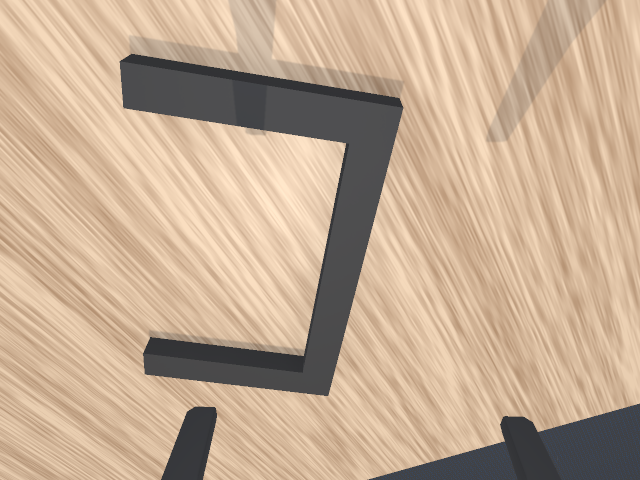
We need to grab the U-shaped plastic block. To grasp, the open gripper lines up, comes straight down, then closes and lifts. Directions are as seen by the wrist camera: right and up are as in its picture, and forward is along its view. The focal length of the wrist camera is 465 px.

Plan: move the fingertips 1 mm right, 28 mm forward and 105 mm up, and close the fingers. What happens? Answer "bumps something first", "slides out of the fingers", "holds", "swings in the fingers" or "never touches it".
never touches it

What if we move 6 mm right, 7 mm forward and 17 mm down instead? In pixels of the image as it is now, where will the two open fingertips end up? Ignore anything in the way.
(243, 465) and (512, 474)

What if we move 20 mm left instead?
(140, 411) and (424, 420)

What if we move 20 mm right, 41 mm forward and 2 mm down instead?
(301, 374) and (514, 380)

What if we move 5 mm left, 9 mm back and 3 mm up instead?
(184, 414) and (493, 423)
